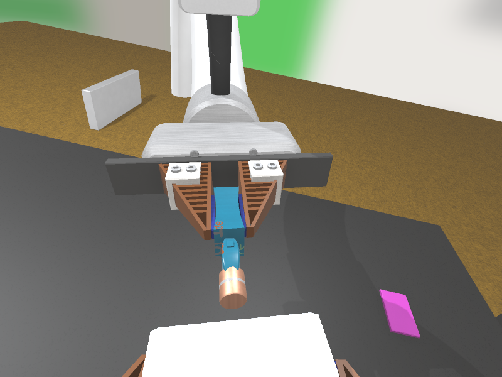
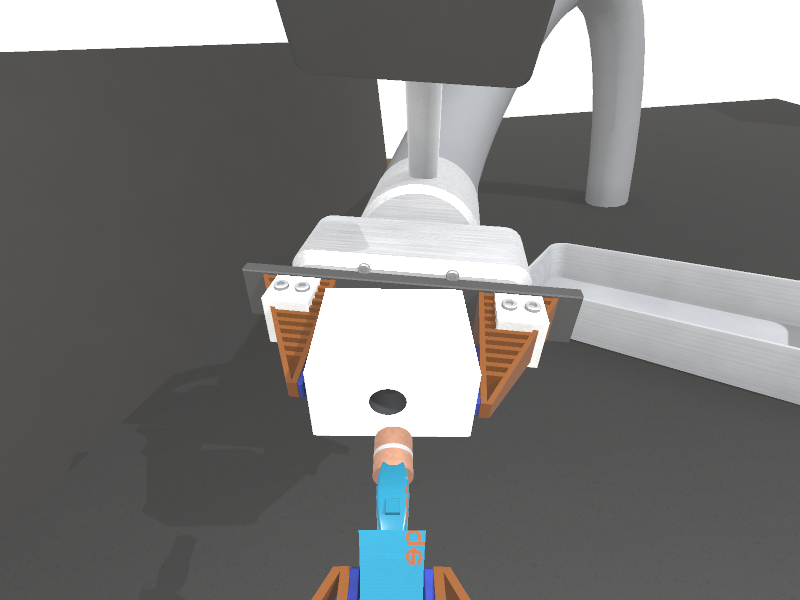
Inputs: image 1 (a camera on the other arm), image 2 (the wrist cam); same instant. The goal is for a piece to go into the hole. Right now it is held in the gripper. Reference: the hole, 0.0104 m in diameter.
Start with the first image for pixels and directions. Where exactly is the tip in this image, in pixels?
[233, 301]

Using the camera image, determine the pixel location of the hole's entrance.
[241, 332]

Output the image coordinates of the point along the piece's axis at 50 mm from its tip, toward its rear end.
[227, 209]

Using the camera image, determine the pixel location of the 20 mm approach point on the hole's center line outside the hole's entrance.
[236, 277]

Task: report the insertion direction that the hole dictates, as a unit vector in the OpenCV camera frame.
[0.12, 0.57, -0.82]

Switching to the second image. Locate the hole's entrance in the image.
[387, 402]

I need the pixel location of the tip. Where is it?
[393, 437]

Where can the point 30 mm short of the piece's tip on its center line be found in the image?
[391, 567]

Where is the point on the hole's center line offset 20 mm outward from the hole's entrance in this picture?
[386, 468]

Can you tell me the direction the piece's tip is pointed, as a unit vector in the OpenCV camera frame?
[0.00, -0.57, 0.82]

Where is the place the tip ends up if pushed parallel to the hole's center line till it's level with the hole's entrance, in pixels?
[393, 404]

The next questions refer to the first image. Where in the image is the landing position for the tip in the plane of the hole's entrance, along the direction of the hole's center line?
[235, 334]

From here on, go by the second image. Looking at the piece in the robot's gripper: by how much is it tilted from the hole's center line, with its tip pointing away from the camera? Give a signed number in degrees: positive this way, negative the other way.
0

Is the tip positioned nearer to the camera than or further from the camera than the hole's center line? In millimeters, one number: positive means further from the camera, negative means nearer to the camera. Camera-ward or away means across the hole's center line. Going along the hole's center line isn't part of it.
0.7

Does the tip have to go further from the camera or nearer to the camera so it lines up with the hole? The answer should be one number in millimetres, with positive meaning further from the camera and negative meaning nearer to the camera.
-0.7

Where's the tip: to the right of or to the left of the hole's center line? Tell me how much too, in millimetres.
Right, 1.7 mm

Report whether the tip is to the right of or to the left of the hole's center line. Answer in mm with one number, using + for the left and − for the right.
-1.7
